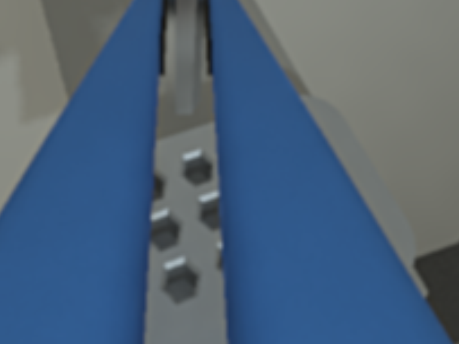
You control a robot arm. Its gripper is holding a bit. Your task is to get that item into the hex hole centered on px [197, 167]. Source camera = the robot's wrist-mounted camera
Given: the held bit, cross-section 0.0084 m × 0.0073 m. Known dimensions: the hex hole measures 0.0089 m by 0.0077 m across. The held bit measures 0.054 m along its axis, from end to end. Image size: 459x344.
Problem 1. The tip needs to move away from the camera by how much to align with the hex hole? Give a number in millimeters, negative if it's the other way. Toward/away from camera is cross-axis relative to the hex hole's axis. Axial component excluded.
-2.6

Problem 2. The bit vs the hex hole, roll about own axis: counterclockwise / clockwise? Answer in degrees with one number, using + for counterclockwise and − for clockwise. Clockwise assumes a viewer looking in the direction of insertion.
-20

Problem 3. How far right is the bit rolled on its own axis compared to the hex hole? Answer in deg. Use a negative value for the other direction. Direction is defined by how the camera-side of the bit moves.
-20

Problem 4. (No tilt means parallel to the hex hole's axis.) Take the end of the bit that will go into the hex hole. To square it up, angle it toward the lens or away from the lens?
Toward the lens

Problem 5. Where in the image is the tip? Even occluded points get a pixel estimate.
[183, 101]

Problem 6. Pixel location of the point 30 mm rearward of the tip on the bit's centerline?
[185, 28]

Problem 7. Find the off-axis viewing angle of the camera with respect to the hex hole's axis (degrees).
29 degrees

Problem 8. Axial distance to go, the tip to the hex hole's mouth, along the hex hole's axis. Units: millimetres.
26.7 mm

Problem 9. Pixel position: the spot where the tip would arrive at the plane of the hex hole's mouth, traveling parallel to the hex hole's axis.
[183, 158]
